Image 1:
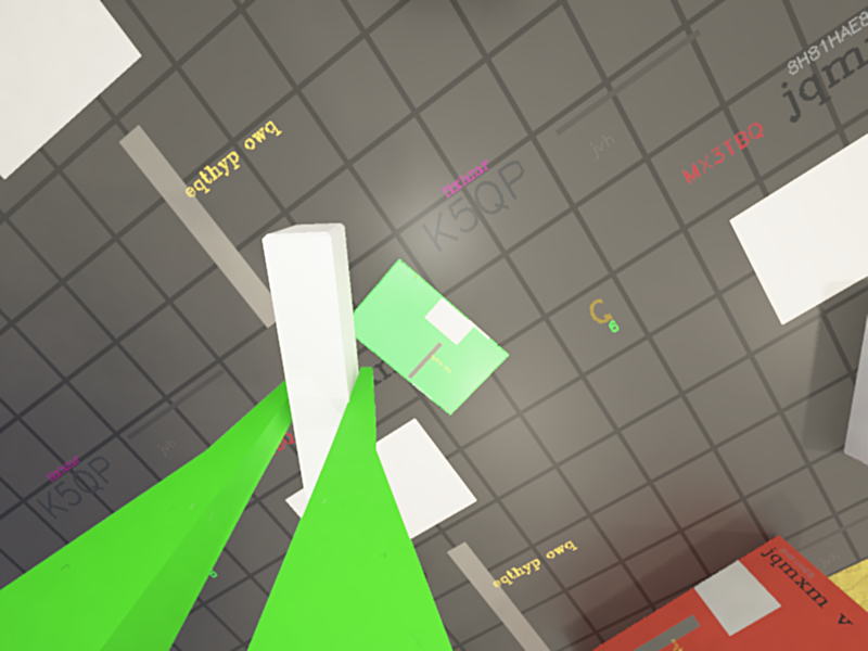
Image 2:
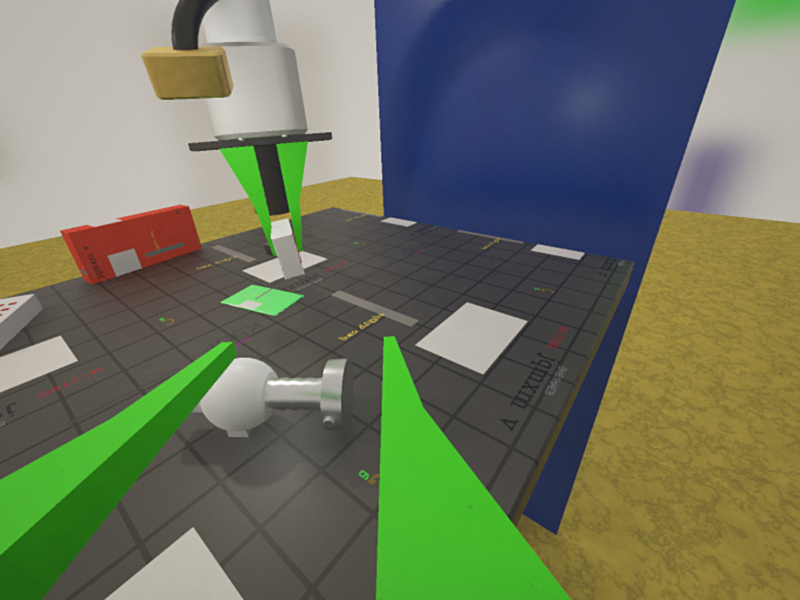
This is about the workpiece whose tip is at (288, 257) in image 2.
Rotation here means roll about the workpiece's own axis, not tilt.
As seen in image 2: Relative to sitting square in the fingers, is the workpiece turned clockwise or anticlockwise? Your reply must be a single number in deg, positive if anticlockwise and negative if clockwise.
+6

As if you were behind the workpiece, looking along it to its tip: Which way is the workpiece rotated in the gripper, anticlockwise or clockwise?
Clockwise

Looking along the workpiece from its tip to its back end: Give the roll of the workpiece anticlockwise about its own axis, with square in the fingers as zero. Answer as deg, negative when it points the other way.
+6

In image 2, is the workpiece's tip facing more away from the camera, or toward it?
Toward
